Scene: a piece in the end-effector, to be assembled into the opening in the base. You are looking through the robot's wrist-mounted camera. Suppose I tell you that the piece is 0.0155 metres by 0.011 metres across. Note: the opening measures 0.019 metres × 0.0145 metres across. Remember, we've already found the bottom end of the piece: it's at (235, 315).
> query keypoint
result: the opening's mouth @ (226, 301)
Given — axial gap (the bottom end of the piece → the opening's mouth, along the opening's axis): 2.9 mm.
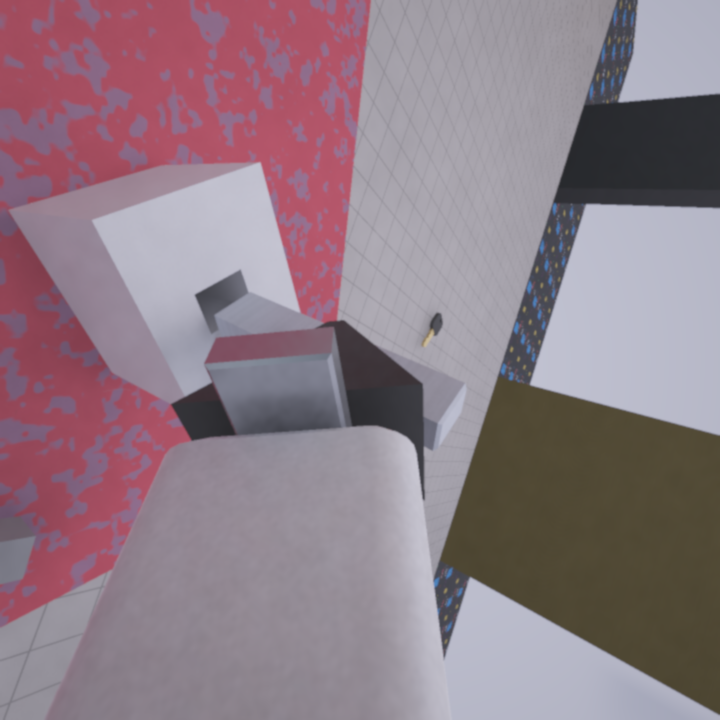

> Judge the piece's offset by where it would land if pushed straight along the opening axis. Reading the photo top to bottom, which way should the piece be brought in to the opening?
Toward the top

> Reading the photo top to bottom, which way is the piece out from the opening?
Toward the bottom

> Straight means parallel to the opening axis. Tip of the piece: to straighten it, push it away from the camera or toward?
Away

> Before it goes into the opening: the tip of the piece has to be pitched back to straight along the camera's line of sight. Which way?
Away from the lens

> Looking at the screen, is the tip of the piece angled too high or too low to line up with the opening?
Too high

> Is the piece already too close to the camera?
No

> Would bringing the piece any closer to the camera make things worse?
No
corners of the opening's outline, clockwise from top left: (194, 294), (240, 269), (253, 307), (211, 334)
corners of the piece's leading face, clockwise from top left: (215, 315), (247, 294), (252, 316), (222, 337)
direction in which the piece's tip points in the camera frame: [-0.83, -0.37, 0.42]
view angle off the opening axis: 38 deg
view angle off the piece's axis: 47 deg
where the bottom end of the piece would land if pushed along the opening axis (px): (229, 314)
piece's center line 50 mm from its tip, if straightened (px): (355, 350)
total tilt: 10 deg
